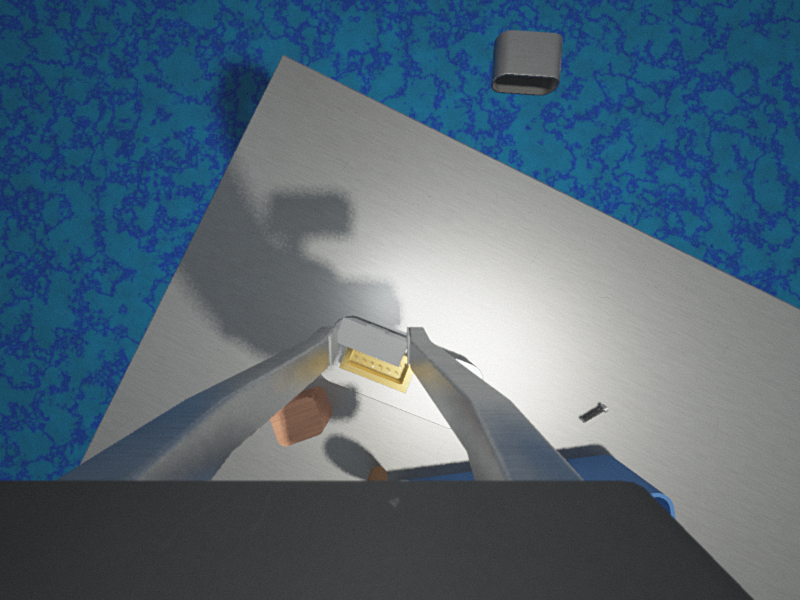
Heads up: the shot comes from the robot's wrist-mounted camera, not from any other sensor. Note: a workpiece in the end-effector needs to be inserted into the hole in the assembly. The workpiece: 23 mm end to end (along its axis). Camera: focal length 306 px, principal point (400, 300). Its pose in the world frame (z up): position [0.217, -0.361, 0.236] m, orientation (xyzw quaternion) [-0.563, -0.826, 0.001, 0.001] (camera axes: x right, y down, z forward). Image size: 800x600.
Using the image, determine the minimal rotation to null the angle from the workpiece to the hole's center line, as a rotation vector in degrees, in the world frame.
[-7, 0, 0]

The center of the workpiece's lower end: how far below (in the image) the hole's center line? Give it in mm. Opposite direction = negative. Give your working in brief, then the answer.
Leading end at (378, 339), hole at (378, 364)
Gap along the axis ≈ 7.2 mm
Pushed straight in, it lands at (378, 337)
Its miss has a component of 26.6 px toward the top of the picture
Scale that way ≈ 1.48 px/mm
Offset = 26.6 / 1.48 = 18.0 mm
So: -18.0

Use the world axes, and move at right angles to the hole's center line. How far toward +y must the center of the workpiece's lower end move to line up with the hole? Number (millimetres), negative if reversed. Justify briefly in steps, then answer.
Move to the right ≈ 0.0 mm, along [-0.37, 0.93, 0.00]
Move toward the bottom of the picture ≈ 17.9 mm, along [0.93, 0.37, 0.00]
y: 0.0 × 0.93 + 17.9 × 0.37 = 6.6 mm
So: 6.6

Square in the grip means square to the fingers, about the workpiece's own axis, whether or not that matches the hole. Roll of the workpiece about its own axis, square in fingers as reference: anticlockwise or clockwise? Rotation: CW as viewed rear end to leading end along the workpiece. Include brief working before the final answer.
Across its leading end, its midline runs from (374, 349) to (382, 328)
Square in the fingers, that would run from (378, 350) to (378, 327)
So it's rolled about 21° clockwise
So: clockwise

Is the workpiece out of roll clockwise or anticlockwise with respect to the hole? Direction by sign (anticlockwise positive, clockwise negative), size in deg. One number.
1

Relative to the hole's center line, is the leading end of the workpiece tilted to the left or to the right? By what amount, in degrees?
6° right

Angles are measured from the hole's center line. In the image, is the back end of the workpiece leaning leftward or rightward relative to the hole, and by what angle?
Leftward, 6°

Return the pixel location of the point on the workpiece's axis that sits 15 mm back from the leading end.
(373, 341)

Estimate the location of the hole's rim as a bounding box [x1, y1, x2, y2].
[347, 343, 410, 385]

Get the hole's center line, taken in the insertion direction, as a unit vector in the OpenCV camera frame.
[0.00, 0.00, 1.00]

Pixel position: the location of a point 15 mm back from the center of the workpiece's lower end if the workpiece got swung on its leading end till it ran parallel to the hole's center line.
(376, 342)
